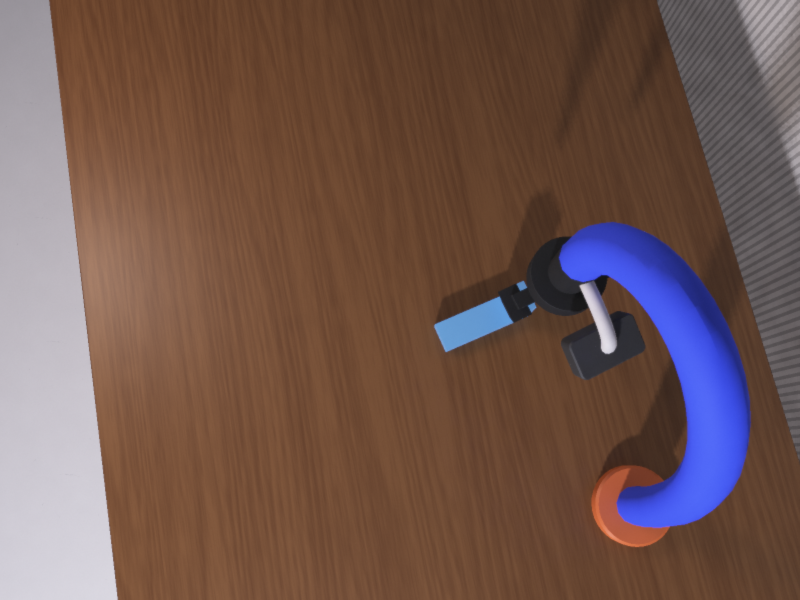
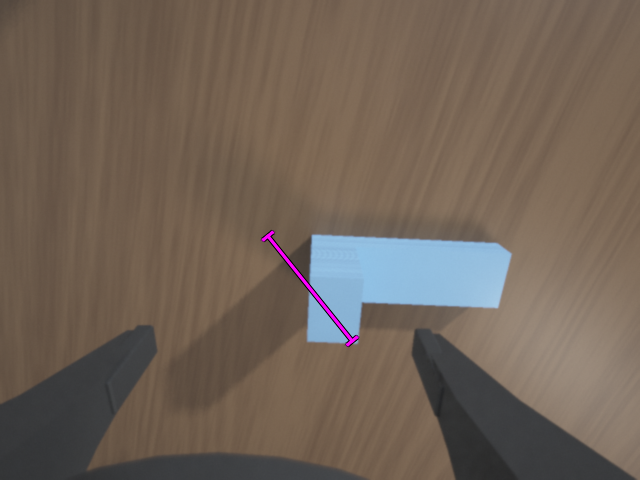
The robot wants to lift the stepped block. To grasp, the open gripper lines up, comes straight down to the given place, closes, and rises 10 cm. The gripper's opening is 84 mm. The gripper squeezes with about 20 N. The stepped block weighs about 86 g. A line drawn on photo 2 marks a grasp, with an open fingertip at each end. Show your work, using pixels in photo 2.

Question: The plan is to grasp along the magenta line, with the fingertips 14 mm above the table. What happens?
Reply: Open fingertips: [267, 236] and [352, 340]
Way in: clear.
The fingers overlap it by 42 mm from their tips.
They meet a corner or a slope.
That's too steep for friction to hold.
Answer: It slips out as the fingers close.
